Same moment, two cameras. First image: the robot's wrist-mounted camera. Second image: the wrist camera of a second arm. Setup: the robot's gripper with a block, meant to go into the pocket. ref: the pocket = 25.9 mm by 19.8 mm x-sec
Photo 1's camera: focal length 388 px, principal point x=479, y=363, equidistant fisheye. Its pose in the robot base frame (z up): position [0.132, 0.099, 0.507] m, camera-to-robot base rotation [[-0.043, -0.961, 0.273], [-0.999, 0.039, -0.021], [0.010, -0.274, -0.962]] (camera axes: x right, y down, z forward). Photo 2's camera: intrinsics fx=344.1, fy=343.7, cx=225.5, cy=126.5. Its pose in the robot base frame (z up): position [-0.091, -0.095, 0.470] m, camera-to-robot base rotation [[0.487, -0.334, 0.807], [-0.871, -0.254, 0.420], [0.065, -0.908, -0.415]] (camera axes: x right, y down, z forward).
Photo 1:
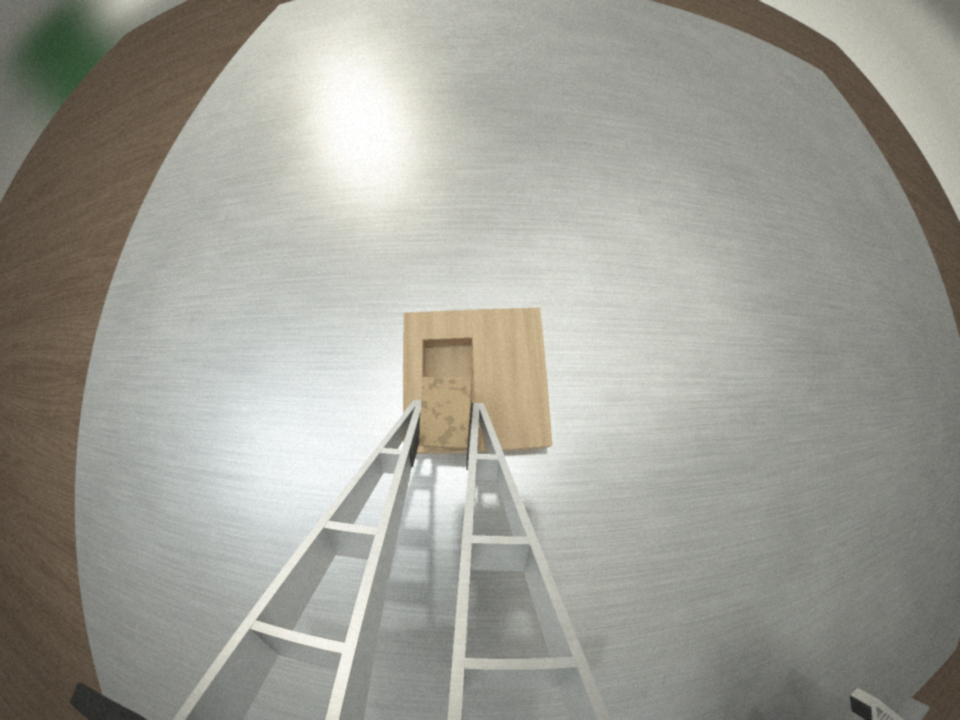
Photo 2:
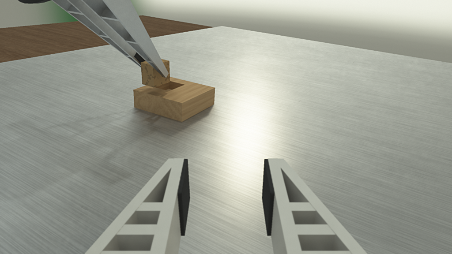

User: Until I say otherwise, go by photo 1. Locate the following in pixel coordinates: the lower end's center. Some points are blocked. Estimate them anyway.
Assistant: x=450, y=418
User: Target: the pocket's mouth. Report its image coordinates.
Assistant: x=448, y=370
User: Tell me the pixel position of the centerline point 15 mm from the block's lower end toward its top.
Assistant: x=446, y=414
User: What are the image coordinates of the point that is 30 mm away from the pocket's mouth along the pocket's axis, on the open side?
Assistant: x=441, y=345
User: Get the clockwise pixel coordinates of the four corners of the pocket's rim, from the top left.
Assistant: x=422, y=339, x=472, y=337, x=475, y=402, x=423, y=403
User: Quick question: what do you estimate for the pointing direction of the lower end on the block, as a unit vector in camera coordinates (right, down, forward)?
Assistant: [0.00, 0.24, 0.97]
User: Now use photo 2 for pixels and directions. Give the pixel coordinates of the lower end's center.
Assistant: x=156, y=83
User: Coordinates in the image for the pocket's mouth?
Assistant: x=169, y=85
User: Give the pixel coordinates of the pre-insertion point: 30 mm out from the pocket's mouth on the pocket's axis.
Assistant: x=168, y=55
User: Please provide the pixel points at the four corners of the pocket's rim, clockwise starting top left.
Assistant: x=152, y=86, x=169, y=80, x=184, y=84, x=168, y=91
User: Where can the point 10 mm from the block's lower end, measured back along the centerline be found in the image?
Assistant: x=155, y=72
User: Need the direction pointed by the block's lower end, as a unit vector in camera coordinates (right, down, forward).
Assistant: [-0.04, 0.90, 0.43]
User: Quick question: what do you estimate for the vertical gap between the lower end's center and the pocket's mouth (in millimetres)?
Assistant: 7.6
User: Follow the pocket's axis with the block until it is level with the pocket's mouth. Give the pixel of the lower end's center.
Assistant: x=156, y=90
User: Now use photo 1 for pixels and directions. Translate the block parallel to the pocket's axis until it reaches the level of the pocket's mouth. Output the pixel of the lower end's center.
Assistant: x=451, y=421
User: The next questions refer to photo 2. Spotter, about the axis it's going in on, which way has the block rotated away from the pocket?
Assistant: Clockwise
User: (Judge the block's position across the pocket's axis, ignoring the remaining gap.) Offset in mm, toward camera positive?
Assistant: 16.1 mm
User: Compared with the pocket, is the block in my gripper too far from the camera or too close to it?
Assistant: It's too close to the camera.
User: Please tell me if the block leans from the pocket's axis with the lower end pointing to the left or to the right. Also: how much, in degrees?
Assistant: 2° right
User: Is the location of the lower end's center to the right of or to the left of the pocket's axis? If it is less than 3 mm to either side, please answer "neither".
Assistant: Left
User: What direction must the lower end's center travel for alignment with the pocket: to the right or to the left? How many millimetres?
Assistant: 12.0 mm right
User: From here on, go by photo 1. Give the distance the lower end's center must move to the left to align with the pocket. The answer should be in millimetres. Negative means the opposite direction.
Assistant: 1.6
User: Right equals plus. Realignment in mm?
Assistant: -1.6 mm
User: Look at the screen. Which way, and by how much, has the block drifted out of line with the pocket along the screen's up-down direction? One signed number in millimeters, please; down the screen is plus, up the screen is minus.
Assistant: +20.0 mm
